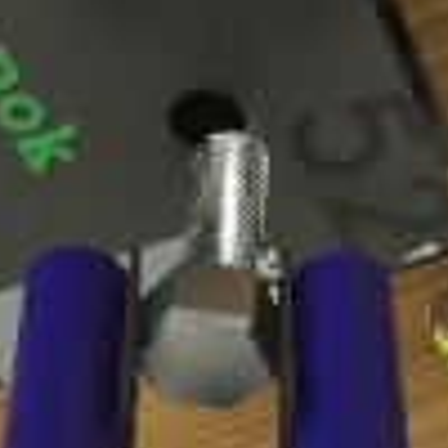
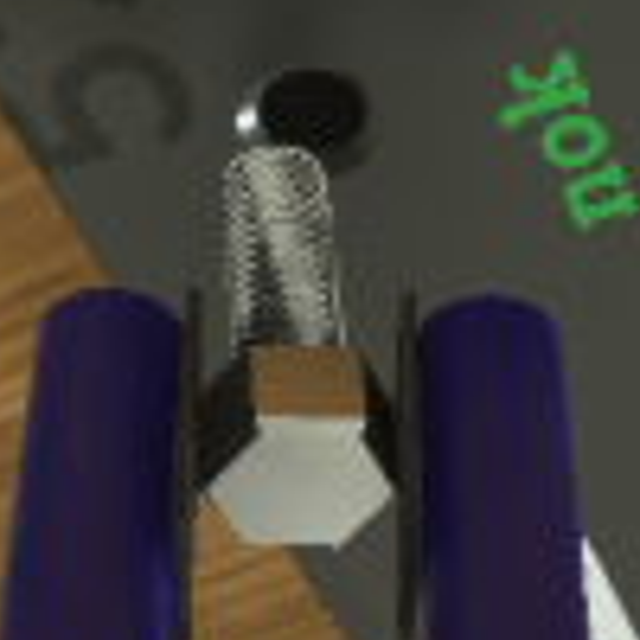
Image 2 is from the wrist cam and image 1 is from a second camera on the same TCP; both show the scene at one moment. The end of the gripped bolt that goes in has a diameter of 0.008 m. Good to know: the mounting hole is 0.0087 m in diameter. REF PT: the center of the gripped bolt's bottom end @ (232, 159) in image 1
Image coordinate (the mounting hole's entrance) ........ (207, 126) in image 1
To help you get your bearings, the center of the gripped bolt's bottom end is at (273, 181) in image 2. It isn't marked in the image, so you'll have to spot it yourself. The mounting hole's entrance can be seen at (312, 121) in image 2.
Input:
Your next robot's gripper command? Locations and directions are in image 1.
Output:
Swing the gripped bolt's rear end 5 degrees to the right and 2 degrees further from the camera, pivoting on its tip. Move the gripped bolt 3 mm to the left and 1 mm further from the camera. Then guide it straight in.
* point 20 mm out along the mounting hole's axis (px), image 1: (204, 251)
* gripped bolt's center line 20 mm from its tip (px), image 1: (216, 285)
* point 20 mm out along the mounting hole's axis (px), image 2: (309, 293)
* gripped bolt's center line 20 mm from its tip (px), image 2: (290, 371)
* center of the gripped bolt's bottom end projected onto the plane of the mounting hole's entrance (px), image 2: (275, 129)
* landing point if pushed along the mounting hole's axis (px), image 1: (233, 121)
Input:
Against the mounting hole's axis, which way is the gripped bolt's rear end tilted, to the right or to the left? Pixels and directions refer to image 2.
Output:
right
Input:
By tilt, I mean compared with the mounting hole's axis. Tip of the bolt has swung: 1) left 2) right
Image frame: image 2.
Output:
1
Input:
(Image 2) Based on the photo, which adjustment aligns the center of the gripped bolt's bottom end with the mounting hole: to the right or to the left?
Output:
right
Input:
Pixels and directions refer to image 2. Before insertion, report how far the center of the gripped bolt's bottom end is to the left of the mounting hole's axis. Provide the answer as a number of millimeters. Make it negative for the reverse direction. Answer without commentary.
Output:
+3
